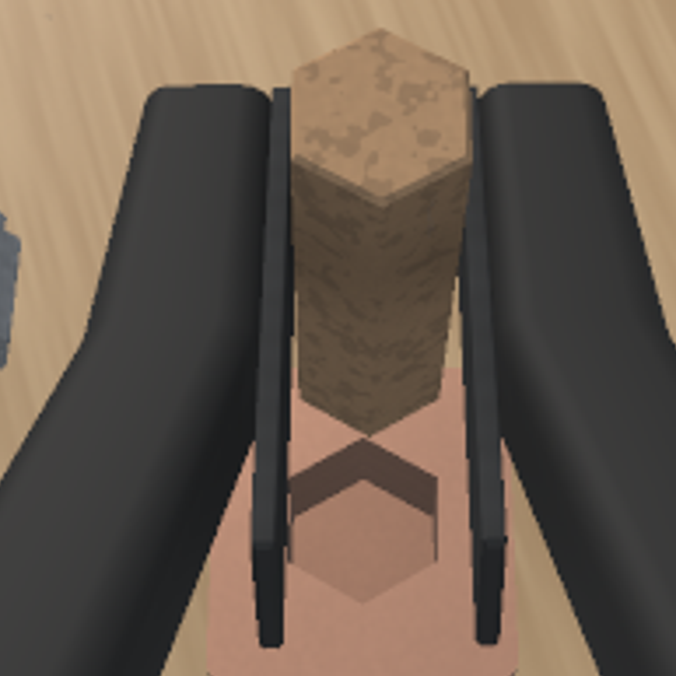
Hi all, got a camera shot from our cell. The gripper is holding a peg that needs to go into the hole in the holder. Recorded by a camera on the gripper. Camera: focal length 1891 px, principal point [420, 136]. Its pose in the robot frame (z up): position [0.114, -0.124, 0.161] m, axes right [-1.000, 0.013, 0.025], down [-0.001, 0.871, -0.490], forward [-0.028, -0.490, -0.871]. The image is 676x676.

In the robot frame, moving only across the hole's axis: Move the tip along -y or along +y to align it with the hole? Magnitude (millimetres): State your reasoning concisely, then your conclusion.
Move right ≈ -0.5 mm, along [-1.00, 0.00, 0.00]
Move farther from the camera ≈ -6.7 mm, along [0.00, -1.00, 0.00]
y: -0.5 × 0.0 + -6.7 × -1.0 = 6.7 mm
=> 6.7 mm +y

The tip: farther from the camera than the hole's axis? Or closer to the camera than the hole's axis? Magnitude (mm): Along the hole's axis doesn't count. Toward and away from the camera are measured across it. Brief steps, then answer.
Tip at [368, 363], hole at [363, 518]
Gap along the axis ≈ 16.2 mm
Pushed straight in, it lands at [368, 439]
Its miss has a component of 79.2 px farther from the camera
Scale that way ≈ 11.84 px/mm
Offset = 79.2 / 11.84 = 6.7 mm
=> 6.7 mm farther

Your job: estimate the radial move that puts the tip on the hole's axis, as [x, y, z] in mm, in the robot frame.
[0.5, 6.7, 0.0]

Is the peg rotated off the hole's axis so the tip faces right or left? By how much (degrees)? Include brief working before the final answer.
Tip at [368, 363]
30 mm back along its center line: [378, 173]
If it were straight, that would be at [369, 172]
The difference has a component of 8.8 px right
At about 16.5 px/mm, that's 8.8 / 16.5 = 0.5 mm
Its top leans asin(0.5 / 30) = 1° that way, so its tip points left
=> 1° left

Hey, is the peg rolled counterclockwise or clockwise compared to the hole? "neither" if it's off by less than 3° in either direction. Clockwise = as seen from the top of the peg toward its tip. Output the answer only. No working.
neither

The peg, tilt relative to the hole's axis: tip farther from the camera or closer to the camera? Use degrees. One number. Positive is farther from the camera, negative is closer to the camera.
0

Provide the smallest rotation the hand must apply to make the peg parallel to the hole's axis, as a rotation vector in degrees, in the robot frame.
[0, 1, 0]

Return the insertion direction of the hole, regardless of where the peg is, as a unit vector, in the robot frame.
[0.00, 0.00, -1.00]
